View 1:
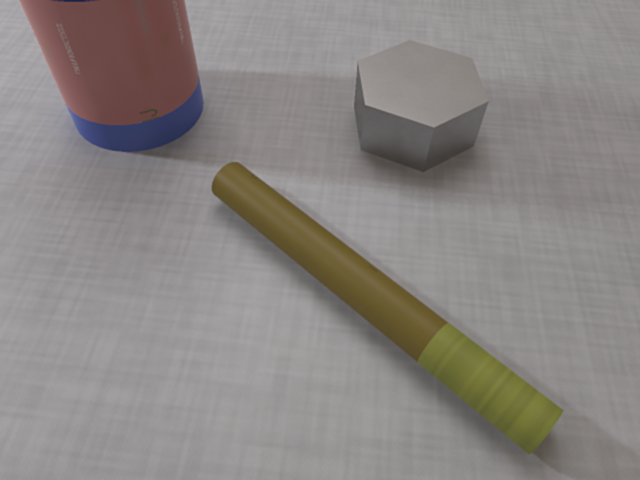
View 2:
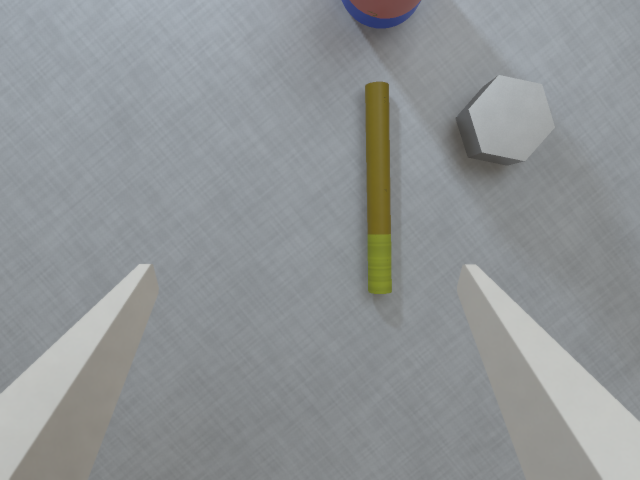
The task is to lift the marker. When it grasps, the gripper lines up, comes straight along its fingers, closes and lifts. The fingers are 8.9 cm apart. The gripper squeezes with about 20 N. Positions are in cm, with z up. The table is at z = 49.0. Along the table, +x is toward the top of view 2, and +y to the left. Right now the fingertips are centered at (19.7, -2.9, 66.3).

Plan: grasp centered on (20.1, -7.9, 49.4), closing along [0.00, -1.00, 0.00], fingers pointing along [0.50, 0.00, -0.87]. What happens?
It's held firmly, and lifts cleanly.
